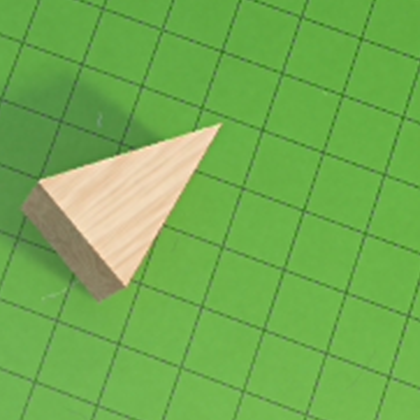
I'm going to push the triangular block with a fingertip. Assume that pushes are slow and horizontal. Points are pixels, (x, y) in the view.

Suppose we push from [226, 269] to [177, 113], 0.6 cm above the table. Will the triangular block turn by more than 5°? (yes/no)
yes

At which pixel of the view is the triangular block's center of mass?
[113, 209]
